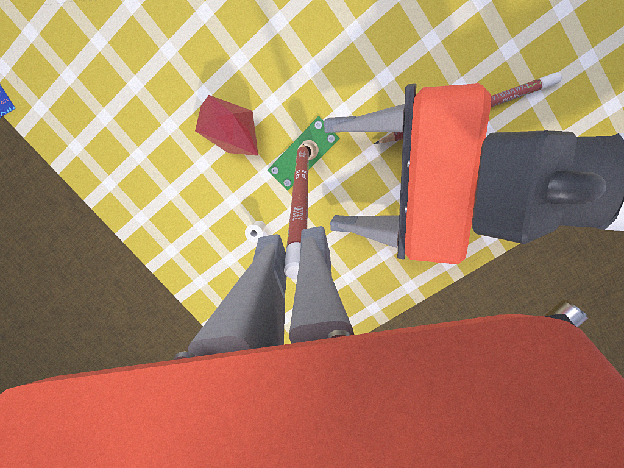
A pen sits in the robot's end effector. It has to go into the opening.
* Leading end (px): [303, 144]
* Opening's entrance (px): [305, 151]
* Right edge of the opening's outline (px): [311, 151]
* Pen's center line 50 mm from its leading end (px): [301, 170]
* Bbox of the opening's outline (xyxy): [299, 145, 311, 157]
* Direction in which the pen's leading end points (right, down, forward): [0.00, -0.56, 0.83]
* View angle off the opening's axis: 6 degrees
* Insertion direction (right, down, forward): [0.08, -0.30, 0.95]
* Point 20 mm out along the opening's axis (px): [302, 153]
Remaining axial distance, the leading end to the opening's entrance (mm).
Unclear from nearly end-on: about 0 to 17 mm. A look from the side would settle it.
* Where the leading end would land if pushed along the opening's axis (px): [304, 144]
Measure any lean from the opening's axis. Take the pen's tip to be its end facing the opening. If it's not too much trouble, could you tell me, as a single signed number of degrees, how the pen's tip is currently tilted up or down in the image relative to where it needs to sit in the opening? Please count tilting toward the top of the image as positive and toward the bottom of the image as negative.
+17°
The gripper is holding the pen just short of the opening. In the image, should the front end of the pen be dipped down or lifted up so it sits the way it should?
down
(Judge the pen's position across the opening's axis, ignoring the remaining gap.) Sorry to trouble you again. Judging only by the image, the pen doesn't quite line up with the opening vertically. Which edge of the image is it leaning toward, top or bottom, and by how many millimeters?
Top, 5.6 mm
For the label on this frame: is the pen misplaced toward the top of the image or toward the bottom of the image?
Top
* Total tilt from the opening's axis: 17 degrees
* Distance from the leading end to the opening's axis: 5.7 mm
